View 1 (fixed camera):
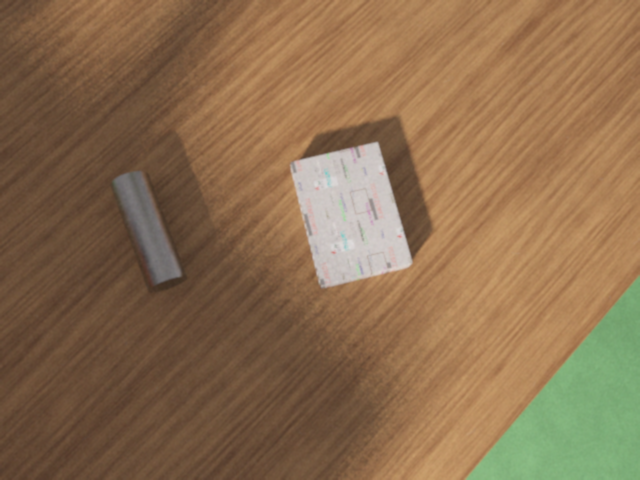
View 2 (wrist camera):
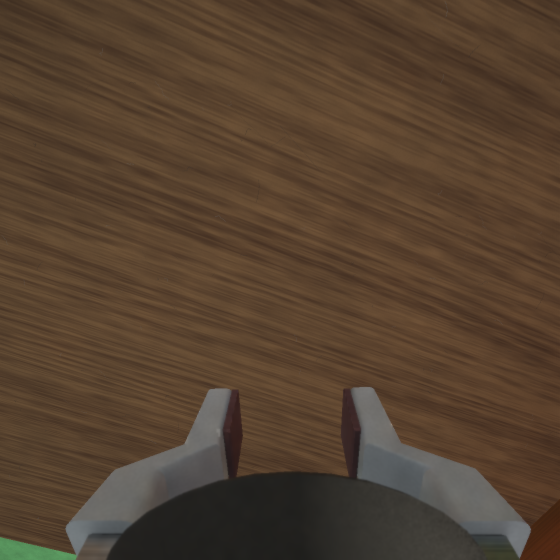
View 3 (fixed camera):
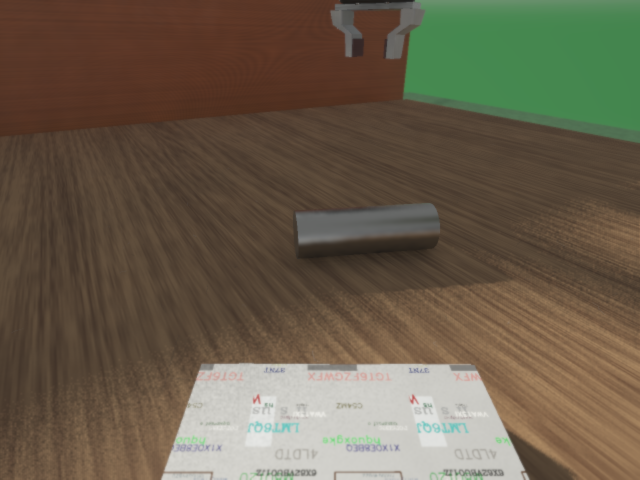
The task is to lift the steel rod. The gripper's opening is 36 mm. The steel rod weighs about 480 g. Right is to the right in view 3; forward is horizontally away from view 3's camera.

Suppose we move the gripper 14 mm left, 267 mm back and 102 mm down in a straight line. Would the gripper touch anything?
Yes
